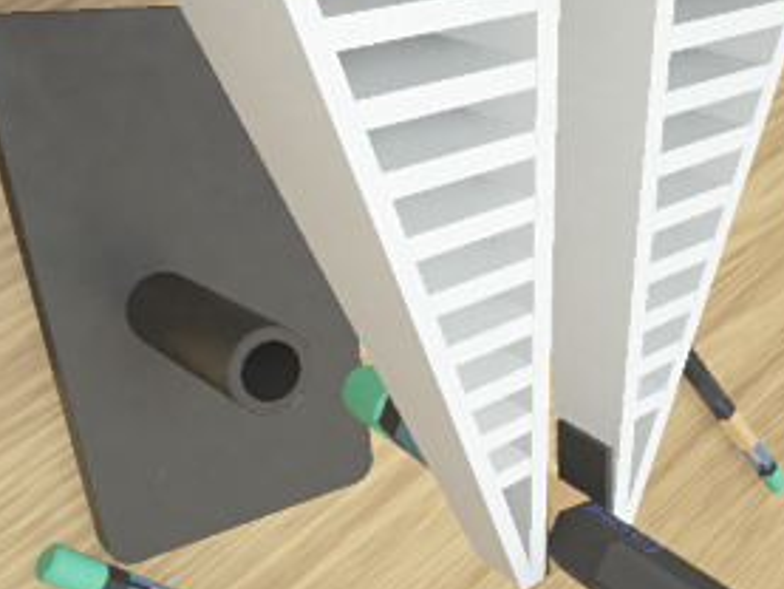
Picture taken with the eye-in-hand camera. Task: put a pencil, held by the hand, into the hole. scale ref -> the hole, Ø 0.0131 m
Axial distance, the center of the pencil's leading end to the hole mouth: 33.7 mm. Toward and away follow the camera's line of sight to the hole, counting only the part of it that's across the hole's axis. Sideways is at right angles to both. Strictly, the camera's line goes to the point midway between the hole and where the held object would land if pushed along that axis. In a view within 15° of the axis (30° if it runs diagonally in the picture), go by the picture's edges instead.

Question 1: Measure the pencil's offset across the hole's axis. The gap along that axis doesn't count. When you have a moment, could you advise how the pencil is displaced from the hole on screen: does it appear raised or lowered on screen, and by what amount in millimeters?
Raised, 5.9 mm

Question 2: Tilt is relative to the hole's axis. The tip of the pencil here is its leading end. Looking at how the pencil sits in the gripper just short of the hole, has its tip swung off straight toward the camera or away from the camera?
Its tip has swung 4° away from the camera.

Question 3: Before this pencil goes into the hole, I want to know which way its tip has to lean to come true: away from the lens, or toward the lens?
Toward the lens

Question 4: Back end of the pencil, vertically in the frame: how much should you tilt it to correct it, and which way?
4°, up
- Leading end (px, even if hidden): (367, 389)
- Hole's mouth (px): (271, 371)
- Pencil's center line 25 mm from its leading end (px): (433, 435)
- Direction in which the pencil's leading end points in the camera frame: [-0.57, -0.35, 0.74]
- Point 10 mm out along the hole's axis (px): (294, 384)
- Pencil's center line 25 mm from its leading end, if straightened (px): (447, 431)
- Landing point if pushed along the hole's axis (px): (281, 343)
